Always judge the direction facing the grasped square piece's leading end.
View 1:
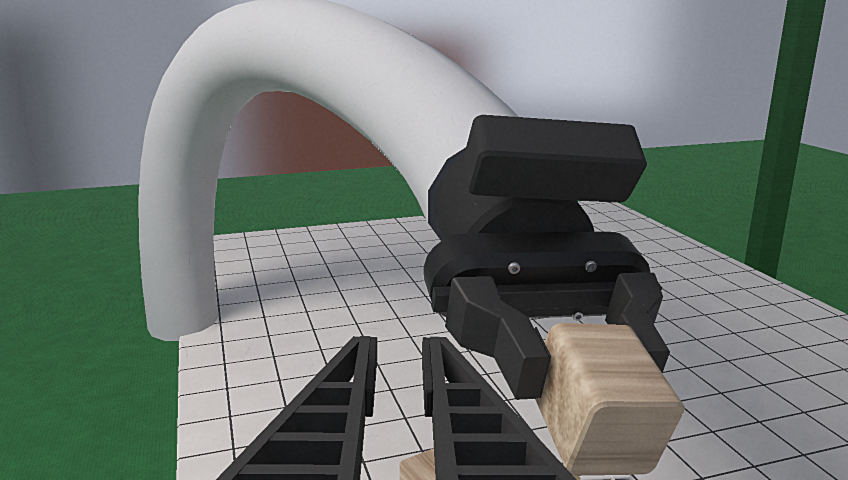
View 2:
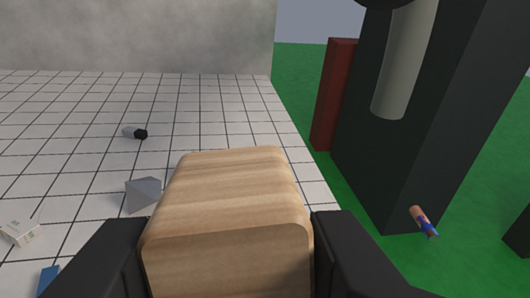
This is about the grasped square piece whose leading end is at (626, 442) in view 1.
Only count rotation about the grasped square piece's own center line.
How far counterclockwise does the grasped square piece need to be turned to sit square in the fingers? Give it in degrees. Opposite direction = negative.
5.3
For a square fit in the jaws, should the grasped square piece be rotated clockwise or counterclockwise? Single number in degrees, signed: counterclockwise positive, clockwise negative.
5.3
